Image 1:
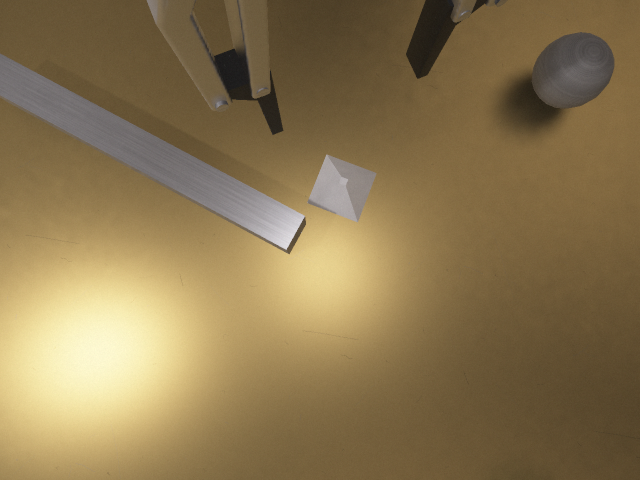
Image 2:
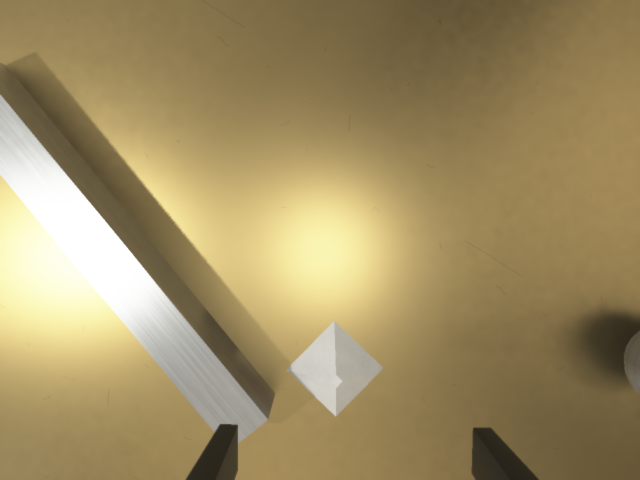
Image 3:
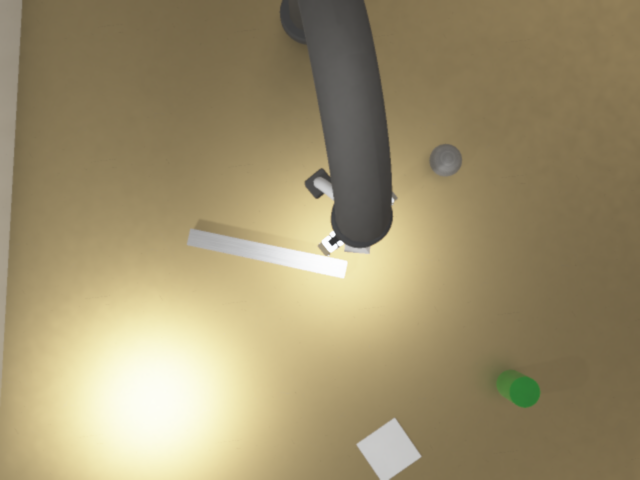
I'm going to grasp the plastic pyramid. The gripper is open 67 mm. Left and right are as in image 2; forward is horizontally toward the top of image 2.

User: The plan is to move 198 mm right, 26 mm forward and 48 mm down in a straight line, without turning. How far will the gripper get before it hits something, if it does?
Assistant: All the way
